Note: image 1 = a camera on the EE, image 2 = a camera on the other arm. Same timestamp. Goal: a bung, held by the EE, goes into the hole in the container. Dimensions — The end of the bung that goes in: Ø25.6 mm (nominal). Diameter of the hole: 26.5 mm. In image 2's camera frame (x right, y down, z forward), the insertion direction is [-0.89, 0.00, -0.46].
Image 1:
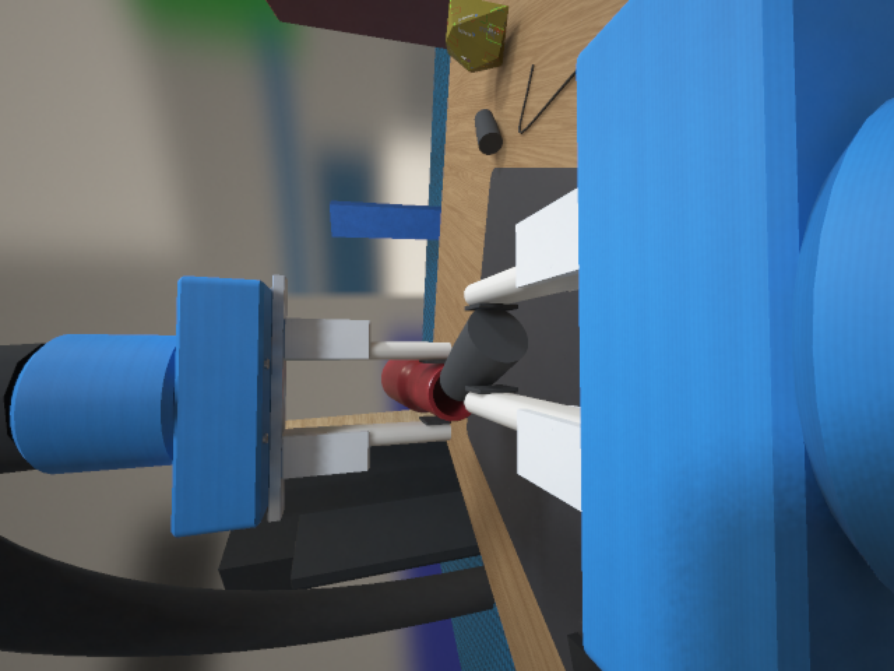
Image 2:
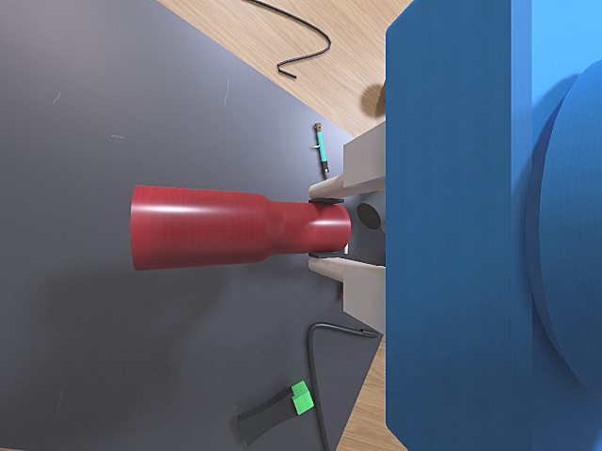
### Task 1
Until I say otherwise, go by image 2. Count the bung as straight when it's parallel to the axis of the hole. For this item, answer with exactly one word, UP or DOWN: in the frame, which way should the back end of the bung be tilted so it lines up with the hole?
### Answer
DOWN
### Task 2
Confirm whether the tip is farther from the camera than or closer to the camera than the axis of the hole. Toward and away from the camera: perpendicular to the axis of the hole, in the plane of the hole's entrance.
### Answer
closer
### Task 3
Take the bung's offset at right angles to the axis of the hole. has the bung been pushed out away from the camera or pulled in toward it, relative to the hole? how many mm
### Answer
pulled in toward the camera, 6.2 mm
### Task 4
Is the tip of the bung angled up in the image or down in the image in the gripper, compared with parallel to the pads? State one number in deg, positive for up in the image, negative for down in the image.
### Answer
-30.8
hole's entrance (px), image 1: (455, 392)
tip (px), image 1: (460, 381)
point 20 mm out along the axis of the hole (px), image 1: (470, 396)
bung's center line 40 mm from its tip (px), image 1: (494, 338)
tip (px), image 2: (368, 216)
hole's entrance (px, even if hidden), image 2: (337, 228)
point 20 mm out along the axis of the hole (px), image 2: (360, 228)
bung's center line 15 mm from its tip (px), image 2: (381, 206)
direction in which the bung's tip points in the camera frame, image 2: [-0.75, 0.51, -0.41]
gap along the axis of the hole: 22.1 mm
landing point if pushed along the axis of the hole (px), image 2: (342, 215)
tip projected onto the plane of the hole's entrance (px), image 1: (444, 378)
